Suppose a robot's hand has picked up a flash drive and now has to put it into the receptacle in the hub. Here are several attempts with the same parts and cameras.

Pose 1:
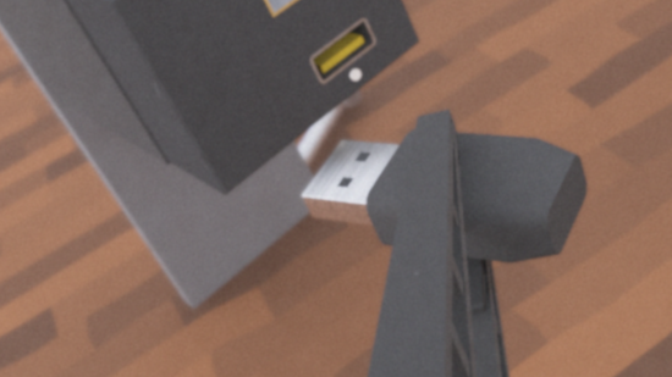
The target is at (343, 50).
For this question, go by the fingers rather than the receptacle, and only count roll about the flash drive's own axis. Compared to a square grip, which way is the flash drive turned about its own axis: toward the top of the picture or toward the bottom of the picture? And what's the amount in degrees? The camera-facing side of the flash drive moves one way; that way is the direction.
0 degrees

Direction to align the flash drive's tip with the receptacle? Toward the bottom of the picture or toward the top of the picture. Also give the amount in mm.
up, 20 mm

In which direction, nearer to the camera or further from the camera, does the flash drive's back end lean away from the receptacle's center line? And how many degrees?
further, 17 degrees

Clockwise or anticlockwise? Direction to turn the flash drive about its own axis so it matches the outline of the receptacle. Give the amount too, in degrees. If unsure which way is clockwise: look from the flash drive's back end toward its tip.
0 degrees
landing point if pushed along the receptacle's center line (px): (239, 135)
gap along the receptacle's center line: 26 mm

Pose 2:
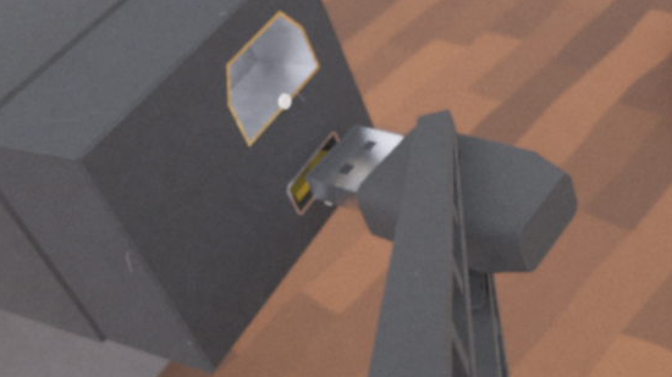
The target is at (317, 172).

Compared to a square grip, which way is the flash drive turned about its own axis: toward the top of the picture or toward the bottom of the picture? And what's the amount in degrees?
0 degrees

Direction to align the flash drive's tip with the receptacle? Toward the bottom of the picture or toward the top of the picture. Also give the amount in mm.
down, 2 mm

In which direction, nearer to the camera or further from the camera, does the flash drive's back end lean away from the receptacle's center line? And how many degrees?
nearer, 5 degrees

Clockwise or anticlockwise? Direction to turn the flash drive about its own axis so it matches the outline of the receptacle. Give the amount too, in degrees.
0 degrees
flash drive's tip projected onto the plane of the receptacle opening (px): (321, 158)
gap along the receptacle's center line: 3 mm

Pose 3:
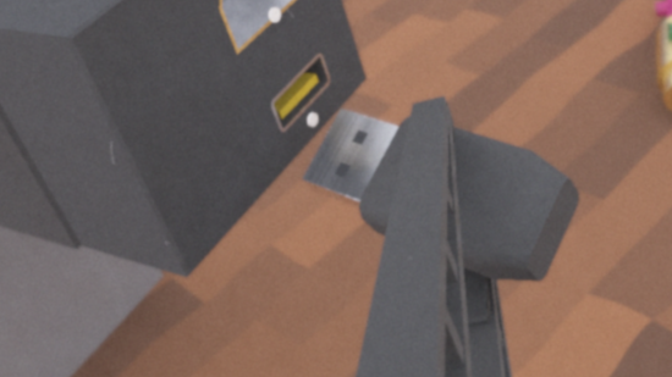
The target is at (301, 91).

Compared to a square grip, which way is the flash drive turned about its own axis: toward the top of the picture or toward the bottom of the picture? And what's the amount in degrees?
down, 21 degrees

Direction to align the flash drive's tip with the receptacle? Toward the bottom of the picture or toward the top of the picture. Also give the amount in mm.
up, 8 mm

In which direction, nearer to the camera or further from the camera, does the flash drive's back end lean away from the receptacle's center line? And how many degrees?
nearer, 1 degree

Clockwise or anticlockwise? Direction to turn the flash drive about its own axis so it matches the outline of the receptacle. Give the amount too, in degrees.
clockwise, 24 degrees
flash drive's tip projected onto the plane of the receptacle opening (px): (293, 143)
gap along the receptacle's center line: 6 mm

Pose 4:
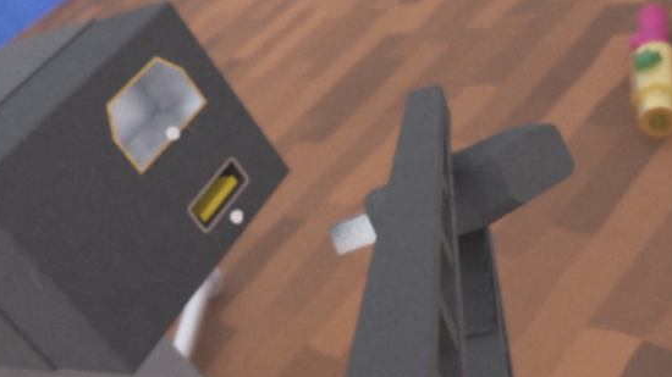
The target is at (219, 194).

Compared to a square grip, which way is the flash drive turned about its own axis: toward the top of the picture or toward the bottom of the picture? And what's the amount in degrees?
up, 23 degrees

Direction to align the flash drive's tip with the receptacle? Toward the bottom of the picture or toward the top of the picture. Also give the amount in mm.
up, 7 mm

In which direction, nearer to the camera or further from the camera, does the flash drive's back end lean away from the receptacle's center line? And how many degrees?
nearer, 11 degrees

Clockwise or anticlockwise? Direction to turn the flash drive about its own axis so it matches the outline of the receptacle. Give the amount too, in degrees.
anticlockwise, 24 degrees
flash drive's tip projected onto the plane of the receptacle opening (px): (230, 233)
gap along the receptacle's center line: 30 mm
